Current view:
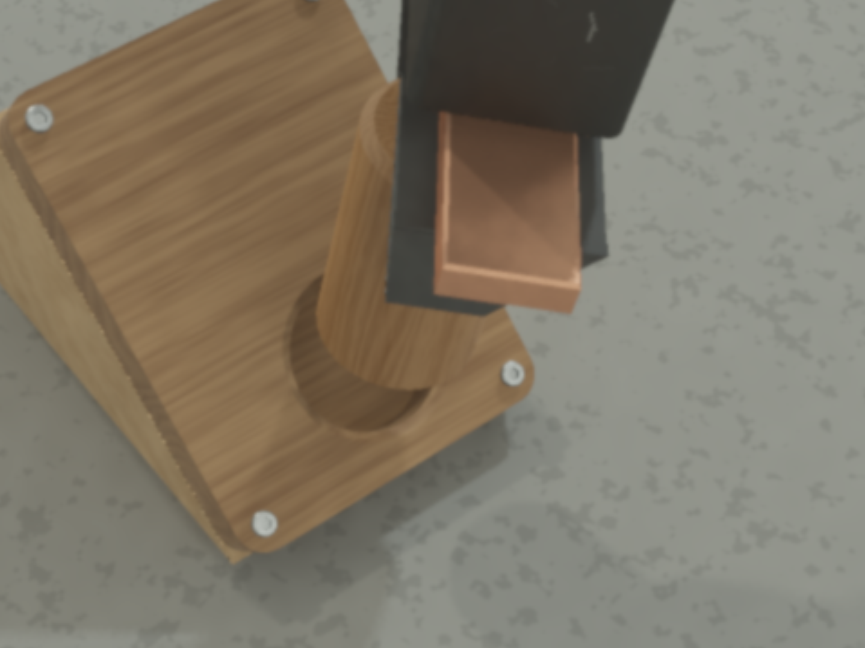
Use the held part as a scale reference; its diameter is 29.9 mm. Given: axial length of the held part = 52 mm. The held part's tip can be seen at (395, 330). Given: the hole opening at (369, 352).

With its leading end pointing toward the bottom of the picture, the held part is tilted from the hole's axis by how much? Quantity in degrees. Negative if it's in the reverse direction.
32.9
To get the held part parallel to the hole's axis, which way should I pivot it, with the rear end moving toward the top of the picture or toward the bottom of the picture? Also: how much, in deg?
Down, 32.9°
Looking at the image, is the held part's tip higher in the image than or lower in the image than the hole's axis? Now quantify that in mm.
Higher, 3 mm
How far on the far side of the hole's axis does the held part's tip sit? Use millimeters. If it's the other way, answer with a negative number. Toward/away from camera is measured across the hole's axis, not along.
2
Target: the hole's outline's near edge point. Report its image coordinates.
(295, 372)
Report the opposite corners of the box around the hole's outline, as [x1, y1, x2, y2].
[293, 273, 442, 431]
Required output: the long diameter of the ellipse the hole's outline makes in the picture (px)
160 px
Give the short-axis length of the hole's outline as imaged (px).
148 px
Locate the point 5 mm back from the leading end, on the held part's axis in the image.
(400, 313)
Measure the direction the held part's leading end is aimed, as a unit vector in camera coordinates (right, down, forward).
[-0.20, 0.56, 0.80]
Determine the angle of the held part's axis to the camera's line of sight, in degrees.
39.8°
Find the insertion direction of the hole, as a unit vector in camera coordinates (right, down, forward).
[-0.39, 0.03, 0.92]
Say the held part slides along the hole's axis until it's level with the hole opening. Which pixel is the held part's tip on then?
(374, 336)
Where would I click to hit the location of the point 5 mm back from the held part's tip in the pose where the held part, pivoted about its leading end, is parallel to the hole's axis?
(405, 327)
